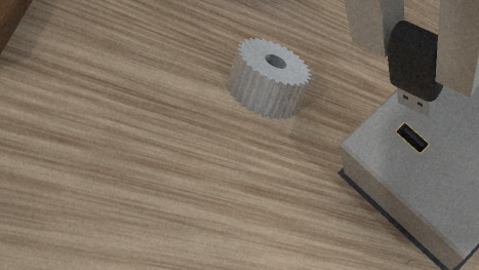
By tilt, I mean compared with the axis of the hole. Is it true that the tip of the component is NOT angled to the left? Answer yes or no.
yes
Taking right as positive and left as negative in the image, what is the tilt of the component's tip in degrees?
5.6°
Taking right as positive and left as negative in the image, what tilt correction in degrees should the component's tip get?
-5.6°
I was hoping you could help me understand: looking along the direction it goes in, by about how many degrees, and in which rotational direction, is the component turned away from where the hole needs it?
13.4° counterclockwise
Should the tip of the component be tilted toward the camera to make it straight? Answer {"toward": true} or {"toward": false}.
{"toward": false}
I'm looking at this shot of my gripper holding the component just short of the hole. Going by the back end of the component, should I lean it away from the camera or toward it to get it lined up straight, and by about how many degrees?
Toward the camera, 3.2°
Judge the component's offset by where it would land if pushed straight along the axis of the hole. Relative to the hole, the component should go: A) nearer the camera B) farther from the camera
A
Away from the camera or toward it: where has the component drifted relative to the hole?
Away from it
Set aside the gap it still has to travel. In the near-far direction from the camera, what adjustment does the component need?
Move it nearer the camera.
